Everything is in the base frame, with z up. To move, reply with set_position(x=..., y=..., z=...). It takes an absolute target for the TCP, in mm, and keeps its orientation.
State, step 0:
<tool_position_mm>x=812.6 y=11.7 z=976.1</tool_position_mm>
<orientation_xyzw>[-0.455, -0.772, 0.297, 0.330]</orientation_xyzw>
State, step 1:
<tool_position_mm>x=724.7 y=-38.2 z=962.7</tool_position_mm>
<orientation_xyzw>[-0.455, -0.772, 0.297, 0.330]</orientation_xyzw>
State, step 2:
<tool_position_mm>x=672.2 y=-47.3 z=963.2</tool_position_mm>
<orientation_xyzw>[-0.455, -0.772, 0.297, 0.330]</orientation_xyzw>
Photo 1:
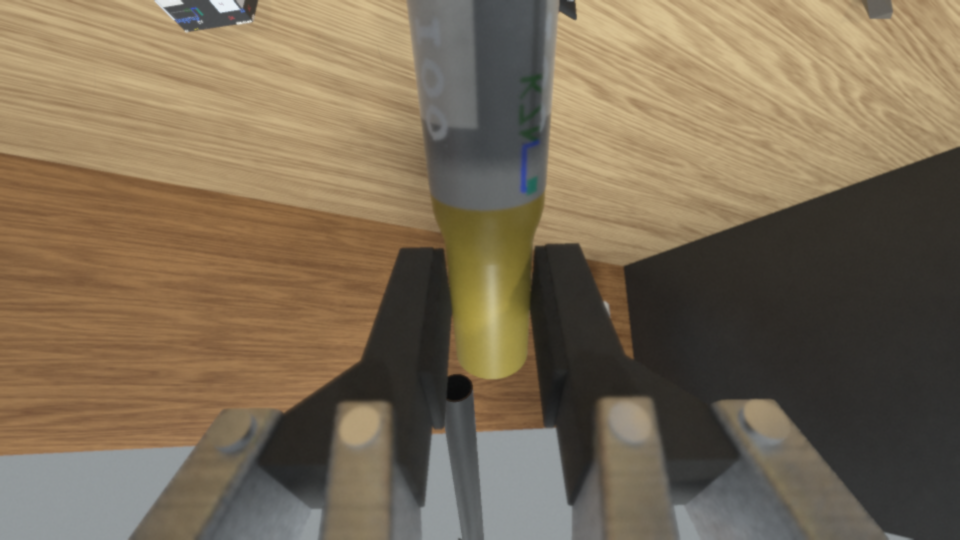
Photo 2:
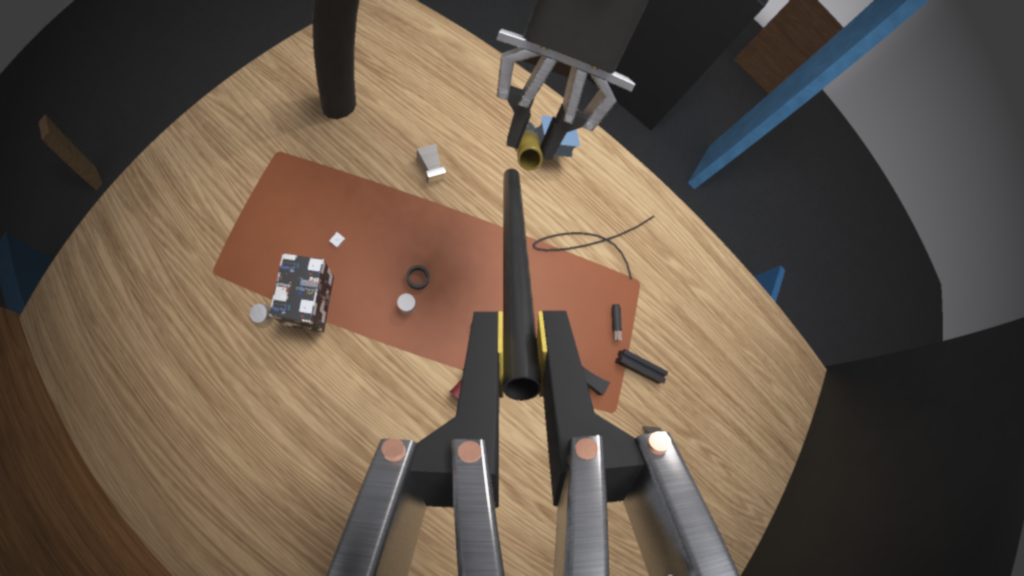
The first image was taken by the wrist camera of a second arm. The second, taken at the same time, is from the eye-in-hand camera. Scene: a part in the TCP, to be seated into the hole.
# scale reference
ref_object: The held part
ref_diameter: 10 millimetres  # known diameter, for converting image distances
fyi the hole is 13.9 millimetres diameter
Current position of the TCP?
x=672.2 y=-47.3 z=963.2
